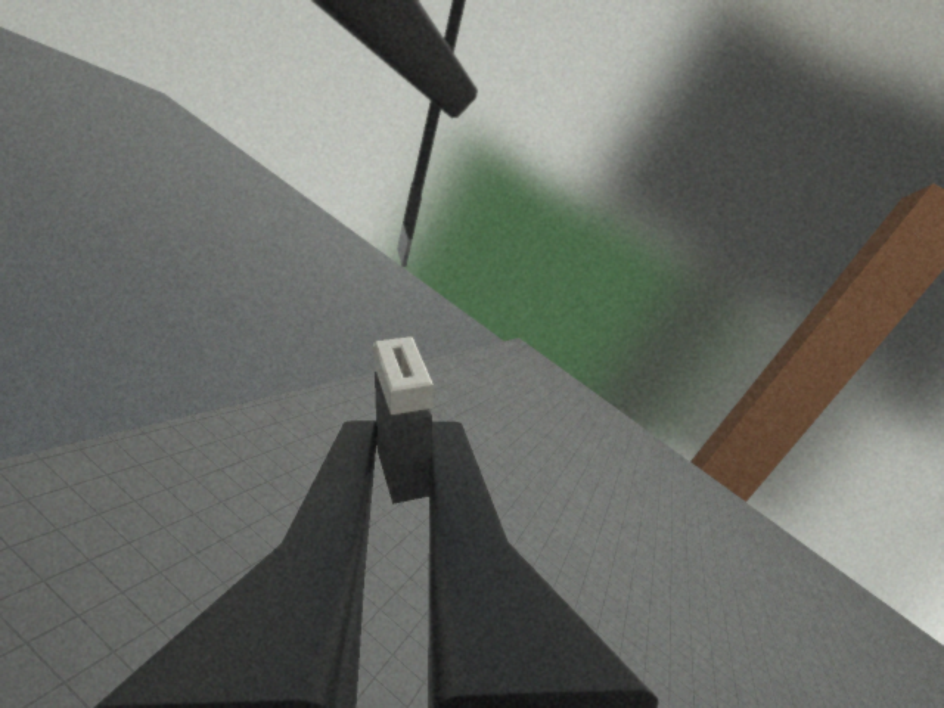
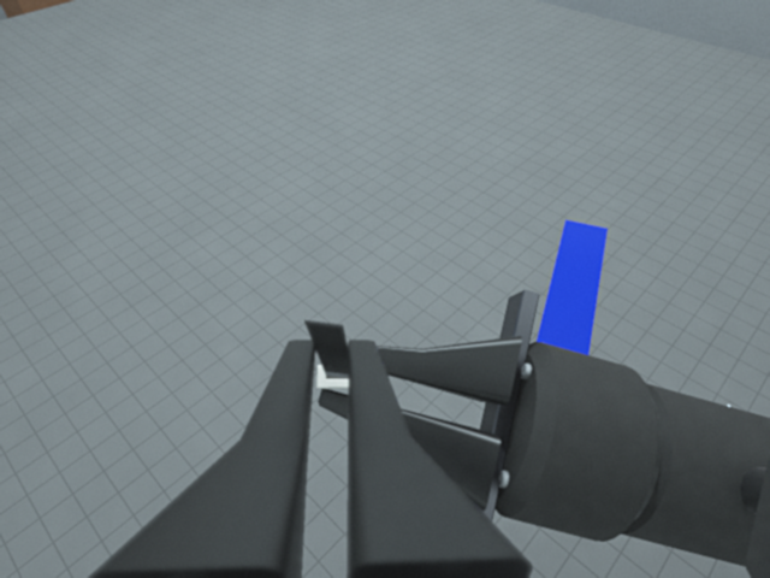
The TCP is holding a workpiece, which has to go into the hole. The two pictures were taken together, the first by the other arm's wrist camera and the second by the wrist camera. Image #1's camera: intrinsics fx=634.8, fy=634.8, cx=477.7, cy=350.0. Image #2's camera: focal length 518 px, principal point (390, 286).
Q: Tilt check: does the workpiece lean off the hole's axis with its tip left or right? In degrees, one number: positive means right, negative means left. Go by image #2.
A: +5
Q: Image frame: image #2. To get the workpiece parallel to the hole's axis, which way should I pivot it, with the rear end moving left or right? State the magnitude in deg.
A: Right, 5°
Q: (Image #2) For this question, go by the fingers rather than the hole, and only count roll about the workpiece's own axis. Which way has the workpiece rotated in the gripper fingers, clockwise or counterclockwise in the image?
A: Clockwise
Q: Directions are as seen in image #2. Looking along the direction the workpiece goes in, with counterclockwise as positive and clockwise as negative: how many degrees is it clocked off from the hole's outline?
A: -8°
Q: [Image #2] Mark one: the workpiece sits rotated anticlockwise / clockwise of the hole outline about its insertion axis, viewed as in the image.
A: clockwise
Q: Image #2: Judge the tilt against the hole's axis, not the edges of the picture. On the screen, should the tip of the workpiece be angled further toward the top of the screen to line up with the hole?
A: Yes
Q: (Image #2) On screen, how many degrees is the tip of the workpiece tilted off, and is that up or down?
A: 13°, down
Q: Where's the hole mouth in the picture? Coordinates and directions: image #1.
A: (402, 360)
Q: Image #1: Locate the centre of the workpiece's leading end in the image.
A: (401, 257)
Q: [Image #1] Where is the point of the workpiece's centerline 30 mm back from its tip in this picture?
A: (452, 29)
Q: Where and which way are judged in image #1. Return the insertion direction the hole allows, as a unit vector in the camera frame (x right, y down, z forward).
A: [-0.06, 0.82, 0.57]
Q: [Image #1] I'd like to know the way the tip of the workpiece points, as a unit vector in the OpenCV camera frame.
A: [-0.26, 0.87, 0.42]
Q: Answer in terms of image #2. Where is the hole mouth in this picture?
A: (340, 376)
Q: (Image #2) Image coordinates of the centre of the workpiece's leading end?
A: (339, 376)
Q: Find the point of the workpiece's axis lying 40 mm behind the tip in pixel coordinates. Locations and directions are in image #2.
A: (324, 325)
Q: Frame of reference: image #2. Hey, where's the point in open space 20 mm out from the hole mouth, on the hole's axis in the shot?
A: (340, 376)
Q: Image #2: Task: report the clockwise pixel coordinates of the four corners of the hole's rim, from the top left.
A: (325, 374), (354, 374), (353, 379), (325, 379)
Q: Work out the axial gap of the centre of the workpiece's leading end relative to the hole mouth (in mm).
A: 18.1 mm
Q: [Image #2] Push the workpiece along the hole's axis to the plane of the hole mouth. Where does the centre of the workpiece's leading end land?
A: (339, 376)
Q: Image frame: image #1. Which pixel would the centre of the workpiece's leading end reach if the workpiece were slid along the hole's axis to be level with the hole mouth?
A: (402, 360)
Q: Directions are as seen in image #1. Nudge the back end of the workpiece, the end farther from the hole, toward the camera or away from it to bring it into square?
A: Toward the camera
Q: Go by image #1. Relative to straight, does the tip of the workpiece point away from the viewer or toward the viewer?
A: toward
